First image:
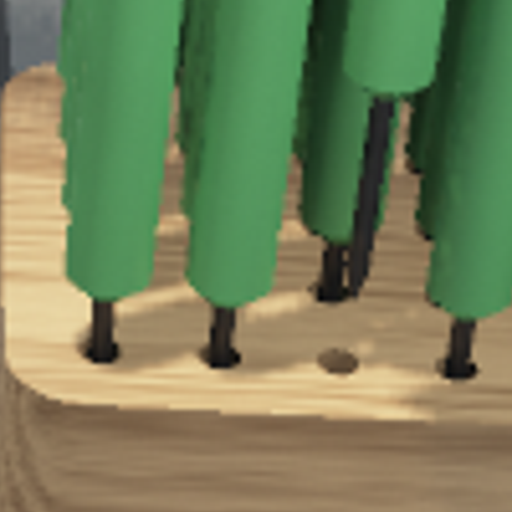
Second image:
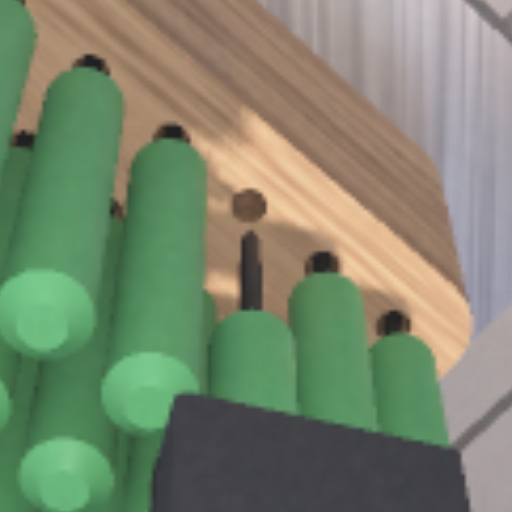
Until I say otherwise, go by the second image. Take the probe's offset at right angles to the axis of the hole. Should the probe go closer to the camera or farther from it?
Farther
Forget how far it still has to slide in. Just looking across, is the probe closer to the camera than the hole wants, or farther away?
closer
